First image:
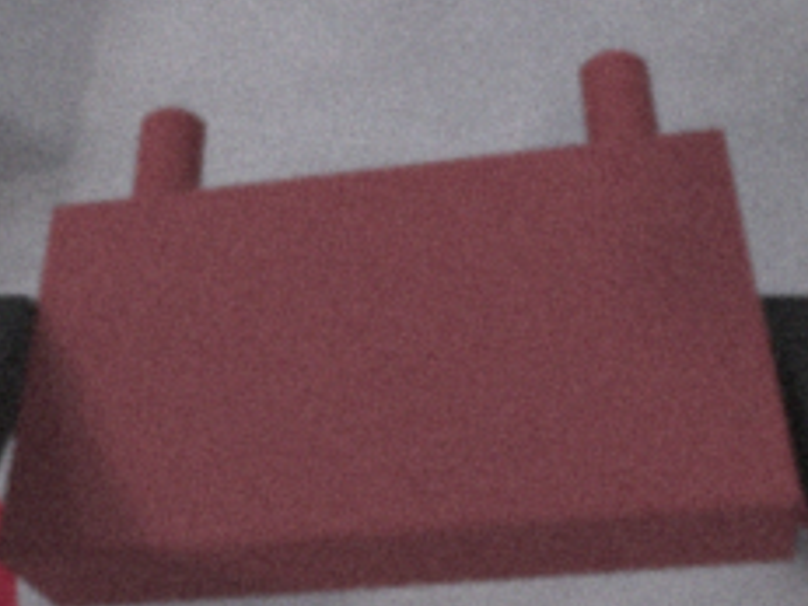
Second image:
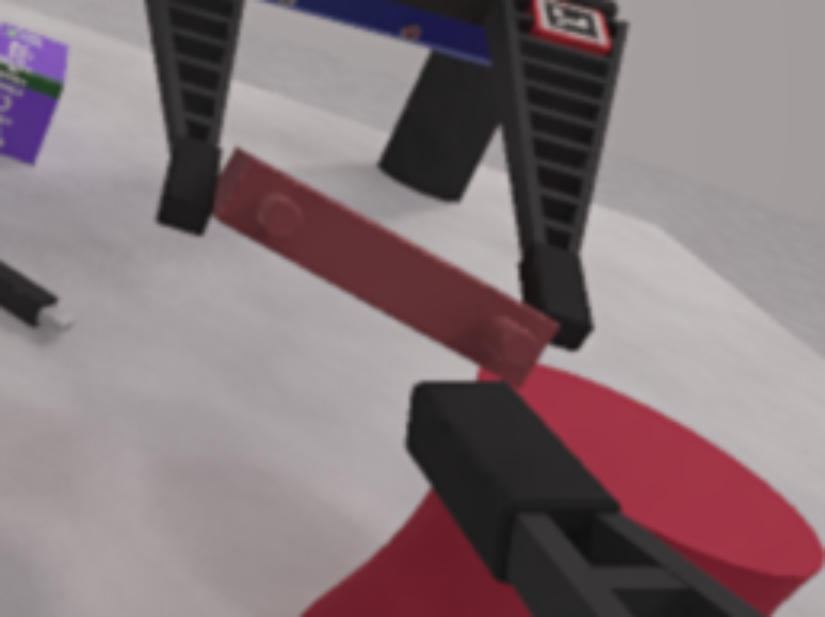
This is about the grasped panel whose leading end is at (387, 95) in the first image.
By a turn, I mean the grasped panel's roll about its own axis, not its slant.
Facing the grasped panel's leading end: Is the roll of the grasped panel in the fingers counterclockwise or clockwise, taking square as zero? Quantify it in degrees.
12 deg clockwise

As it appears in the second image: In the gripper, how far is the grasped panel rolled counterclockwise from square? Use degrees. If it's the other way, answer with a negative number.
-12

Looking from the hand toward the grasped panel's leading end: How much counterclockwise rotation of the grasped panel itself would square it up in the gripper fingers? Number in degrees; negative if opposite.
-12

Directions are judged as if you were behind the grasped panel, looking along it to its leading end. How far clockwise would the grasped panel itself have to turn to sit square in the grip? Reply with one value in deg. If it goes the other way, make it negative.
12

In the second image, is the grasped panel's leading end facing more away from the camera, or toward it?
toward
